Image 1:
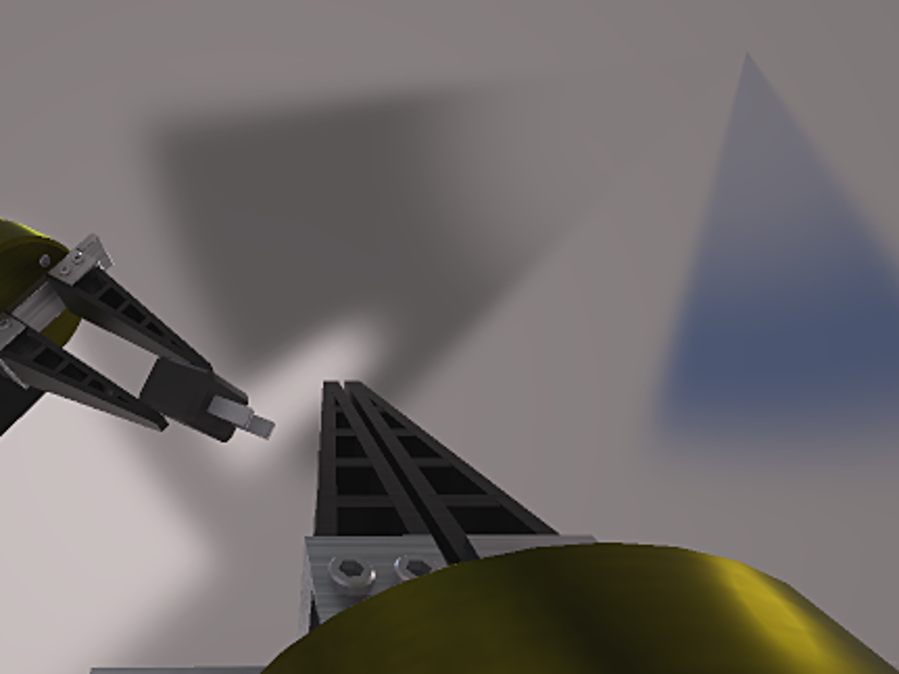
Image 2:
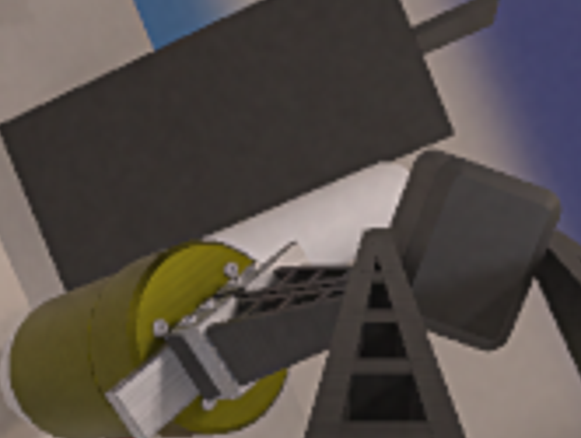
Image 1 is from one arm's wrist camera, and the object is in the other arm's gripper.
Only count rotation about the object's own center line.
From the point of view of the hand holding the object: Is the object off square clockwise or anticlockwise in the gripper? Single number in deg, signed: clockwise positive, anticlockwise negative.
20
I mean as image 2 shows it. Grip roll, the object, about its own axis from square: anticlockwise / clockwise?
clockwise
